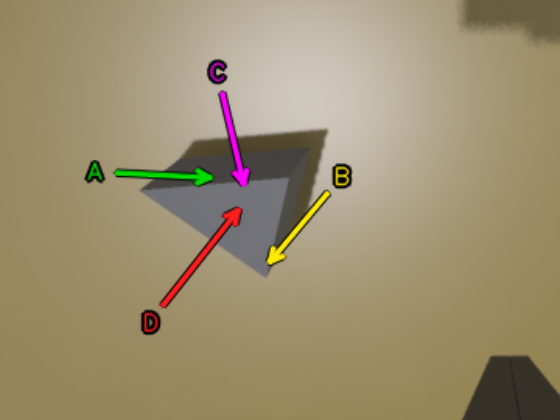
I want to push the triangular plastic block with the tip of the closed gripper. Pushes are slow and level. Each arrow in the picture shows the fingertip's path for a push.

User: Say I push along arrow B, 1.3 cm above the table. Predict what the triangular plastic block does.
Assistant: It slides, and turns clockwise by about 20° (seen from above).
